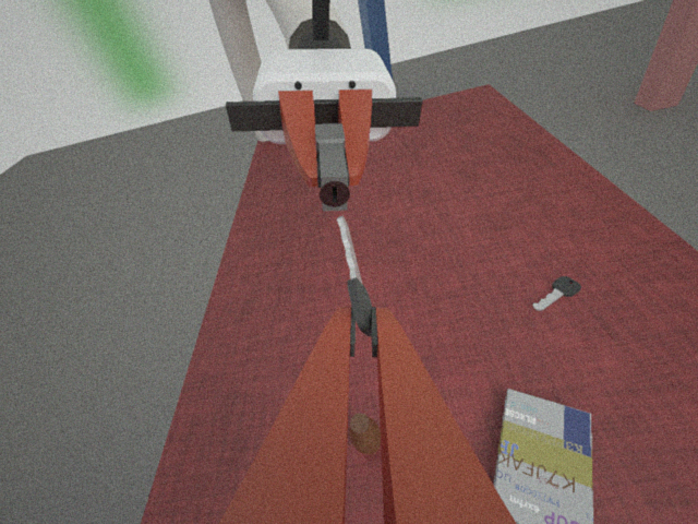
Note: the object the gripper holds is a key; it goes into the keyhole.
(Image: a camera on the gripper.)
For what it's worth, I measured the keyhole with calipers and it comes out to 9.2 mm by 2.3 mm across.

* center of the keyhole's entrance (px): [334, 194]
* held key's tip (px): [341, 218]
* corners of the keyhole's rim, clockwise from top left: [332, 186], [337, 186], [337, 202], [332, 202]
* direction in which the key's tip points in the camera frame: [-0.20, -0.86, 0.47]
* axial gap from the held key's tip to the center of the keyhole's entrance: 21 mm
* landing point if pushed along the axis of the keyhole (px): [338, 190]
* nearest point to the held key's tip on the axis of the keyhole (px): [337, 222]
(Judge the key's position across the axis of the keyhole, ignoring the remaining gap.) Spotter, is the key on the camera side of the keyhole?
Yes
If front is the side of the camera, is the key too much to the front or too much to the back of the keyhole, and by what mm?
Too much to the front, 2 mm.
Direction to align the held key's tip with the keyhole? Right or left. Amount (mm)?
left, 2 mm
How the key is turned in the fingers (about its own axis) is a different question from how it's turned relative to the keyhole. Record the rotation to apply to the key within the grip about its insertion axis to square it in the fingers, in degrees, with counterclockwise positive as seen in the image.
-19°
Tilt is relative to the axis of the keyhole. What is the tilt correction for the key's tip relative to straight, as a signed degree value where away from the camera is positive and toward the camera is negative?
+15°
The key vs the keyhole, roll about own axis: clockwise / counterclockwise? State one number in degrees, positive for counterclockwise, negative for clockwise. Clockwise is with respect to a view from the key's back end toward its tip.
22
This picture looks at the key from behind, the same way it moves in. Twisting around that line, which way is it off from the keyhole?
Counterclockwise.
